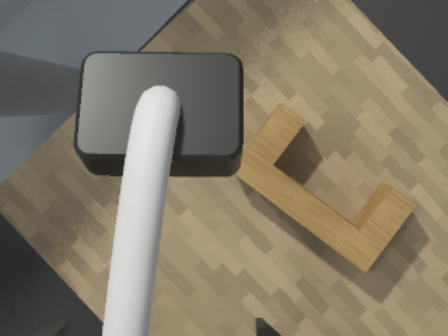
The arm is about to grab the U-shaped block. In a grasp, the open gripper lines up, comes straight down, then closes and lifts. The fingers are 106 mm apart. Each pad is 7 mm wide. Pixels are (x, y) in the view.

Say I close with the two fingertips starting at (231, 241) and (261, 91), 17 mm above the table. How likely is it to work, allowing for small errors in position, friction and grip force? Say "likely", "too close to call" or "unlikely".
unlikely
